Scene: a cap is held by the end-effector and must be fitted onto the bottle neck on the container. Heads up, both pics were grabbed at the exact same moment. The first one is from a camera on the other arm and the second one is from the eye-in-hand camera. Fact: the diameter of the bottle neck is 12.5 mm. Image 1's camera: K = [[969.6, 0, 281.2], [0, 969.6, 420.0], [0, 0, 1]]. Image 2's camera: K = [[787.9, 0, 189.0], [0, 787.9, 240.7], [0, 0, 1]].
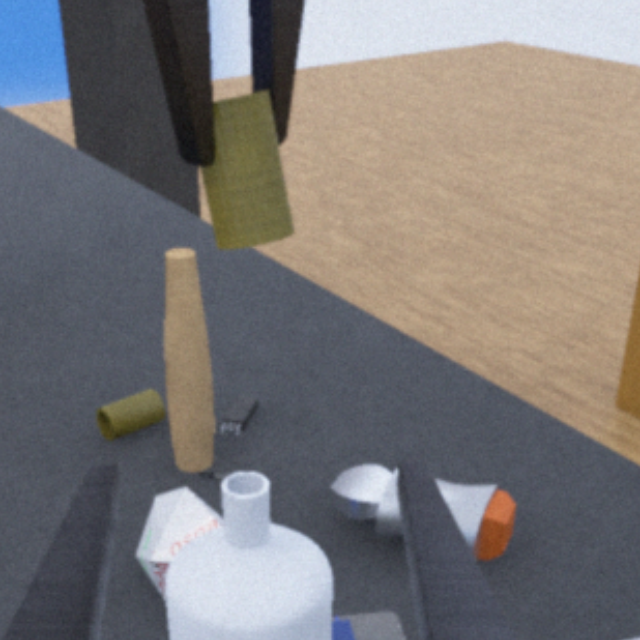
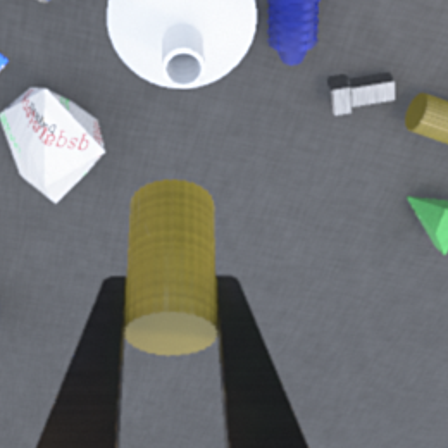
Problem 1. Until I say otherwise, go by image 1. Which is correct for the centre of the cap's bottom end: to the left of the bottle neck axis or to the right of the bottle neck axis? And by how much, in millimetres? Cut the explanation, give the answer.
right, 5 mm
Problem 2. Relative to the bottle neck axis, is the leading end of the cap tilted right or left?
right
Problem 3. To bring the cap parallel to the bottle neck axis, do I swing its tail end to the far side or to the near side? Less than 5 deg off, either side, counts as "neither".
near side
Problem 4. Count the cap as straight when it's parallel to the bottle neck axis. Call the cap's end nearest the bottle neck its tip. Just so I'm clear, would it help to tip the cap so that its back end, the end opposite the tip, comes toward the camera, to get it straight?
Yes
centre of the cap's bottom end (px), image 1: [256, 240]
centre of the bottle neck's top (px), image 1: [245, 484]
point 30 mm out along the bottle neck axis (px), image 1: [241, 384]
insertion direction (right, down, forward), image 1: [0.01, 0.86, 0.50]
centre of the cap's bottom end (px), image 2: [172, 205]
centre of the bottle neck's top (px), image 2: [183, 69]
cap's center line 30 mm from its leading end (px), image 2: [170, 327]
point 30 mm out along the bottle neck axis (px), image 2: [185, 125]
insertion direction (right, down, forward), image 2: [-0.02, -0.65, 0.76]
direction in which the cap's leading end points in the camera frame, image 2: [0.00, -0.82, 0.57]
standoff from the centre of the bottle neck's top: 67 mm
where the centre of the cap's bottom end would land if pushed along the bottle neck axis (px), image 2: [170, 59]
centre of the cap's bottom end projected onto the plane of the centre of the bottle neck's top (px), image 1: [262, 482]
